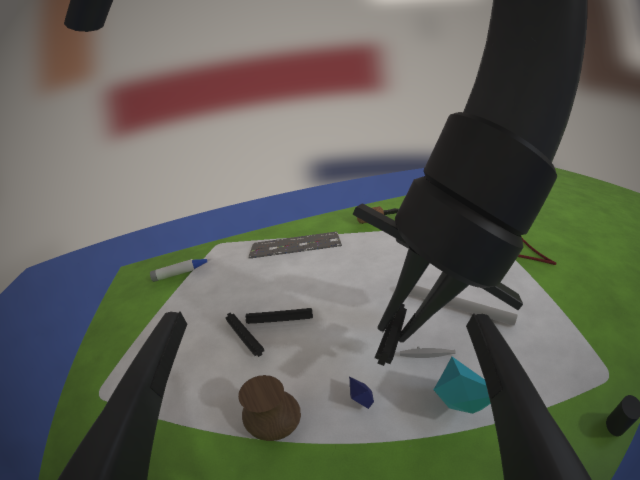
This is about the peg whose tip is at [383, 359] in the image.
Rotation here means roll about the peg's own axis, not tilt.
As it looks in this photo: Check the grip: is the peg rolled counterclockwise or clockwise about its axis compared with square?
counterclockwise
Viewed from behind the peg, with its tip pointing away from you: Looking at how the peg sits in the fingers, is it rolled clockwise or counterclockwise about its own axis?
clockwise
